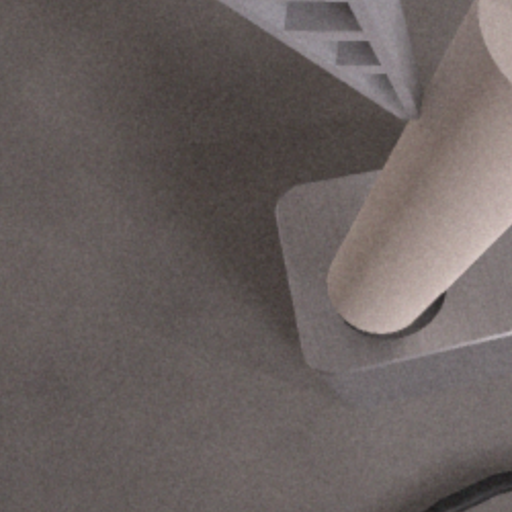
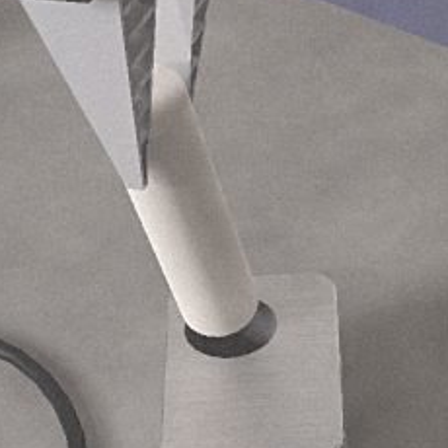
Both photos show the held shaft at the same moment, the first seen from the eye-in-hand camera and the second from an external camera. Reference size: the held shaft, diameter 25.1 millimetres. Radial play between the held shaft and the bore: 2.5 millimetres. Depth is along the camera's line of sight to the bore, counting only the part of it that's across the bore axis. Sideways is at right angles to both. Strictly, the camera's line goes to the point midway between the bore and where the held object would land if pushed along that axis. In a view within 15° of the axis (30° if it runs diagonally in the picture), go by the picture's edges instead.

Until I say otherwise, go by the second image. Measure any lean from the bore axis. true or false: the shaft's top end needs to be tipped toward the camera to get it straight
false
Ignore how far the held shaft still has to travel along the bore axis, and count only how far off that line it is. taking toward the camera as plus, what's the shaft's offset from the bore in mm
-2.7 mm
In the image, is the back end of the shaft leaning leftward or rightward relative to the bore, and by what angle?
Leftward, 7°
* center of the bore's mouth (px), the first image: (389, 285)
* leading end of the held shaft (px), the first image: (378, 285)
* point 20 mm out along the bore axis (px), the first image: (380, 257)
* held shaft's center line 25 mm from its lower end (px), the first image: (404, 251)
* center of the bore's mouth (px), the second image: (230, 326)
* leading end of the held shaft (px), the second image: (219, 302)
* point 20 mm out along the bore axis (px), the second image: (223, 279)
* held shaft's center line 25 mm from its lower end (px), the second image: (204, 262)
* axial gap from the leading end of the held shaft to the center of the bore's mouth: 8.6 mm
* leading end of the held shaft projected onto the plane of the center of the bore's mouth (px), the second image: (222, 321)
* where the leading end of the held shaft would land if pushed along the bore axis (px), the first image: (382, 296)
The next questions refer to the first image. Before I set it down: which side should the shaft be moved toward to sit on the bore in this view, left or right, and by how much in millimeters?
Right, 2.6 millimeters
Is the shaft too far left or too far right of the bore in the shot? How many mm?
Left, 2.6 mm
